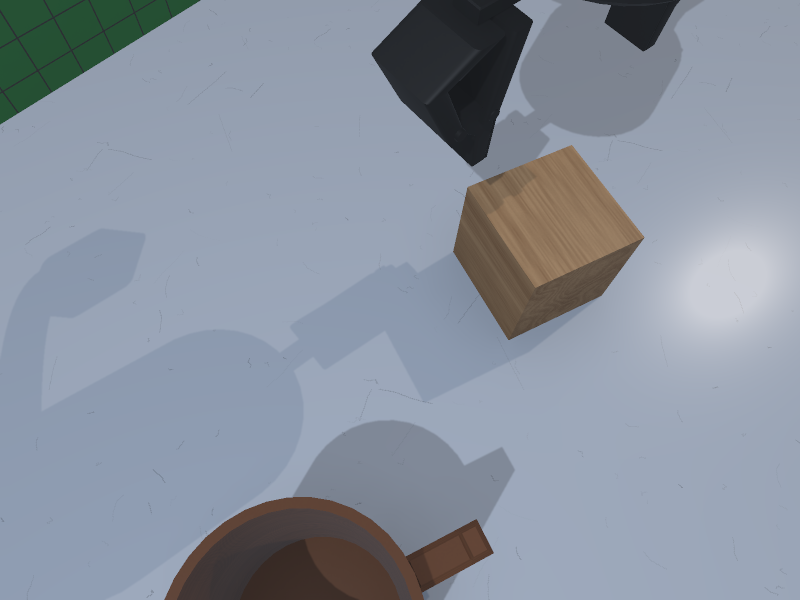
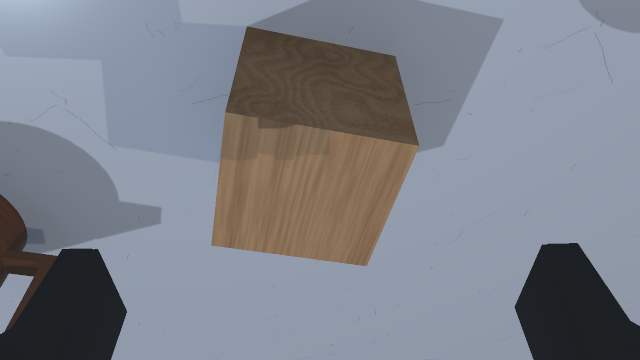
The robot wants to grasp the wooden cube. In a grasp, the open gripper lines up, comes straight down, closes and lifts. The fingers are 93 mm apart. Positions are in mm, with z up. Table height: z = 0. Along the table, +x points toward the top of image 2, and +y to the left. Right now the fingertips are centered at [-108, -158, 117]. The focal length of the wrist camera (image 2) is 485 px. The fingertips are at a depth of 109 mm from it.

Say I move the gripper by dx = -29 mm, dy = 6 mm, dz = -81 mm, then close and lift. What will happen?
It's held firmly, and lifts cleanly.
